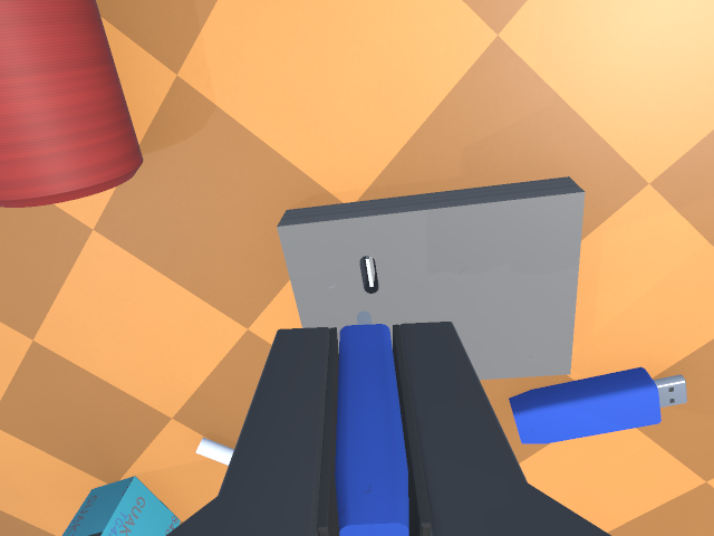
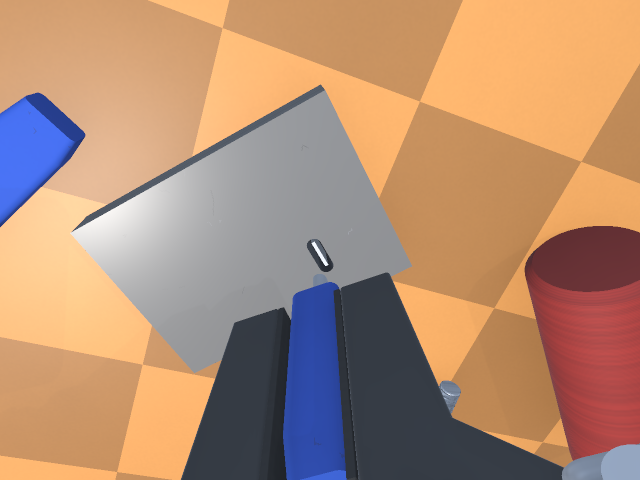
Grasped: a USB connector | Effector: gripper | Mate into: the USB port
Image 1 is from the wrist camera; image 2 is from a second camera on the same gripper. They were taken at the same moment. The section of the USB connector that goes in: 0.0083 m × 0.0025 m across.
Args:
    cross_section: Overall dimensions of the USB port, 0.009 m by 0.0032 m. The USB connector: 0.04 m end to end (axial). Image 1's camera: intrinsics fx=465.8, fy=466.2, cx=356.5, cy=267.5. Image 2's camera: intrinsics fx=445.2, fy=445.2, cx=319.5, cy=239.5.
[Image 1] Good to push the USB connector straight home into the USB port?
Not yet. Swing the USB connector's tail end 5° left, pivoting on its tip. Turn it 6° counterclockwise, as seen from its tail end. Shift the USB connector 1.6 mm toward the camera. Then push it straight in.
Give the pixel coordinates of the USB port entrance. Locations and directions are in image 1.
[369, 275]
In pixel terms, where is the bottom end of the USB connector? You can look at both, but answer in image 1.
[364, 329]
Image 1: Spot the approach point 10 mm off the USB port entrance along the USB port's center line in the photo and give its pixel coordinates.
[366, 301]
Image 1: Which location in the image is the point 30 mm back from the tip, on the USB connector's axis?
[371, 476]
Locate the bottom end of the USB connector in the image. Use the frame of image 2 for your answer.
[325, 291]
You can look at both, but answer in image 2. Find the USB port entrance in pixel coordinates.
[320, 255]
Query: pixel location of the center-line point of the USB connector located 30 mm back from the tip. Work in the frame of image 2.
[331, 429]
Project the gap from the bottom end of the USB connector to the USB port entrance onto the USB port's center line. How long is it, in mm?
16.9 mm
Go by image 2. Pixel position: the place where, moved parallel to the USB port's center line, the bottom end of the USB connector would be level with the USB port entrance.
[317, 249]
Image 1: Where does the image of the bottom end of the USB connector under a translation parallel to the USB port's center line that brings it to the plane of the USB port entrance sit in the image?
[369, 281]
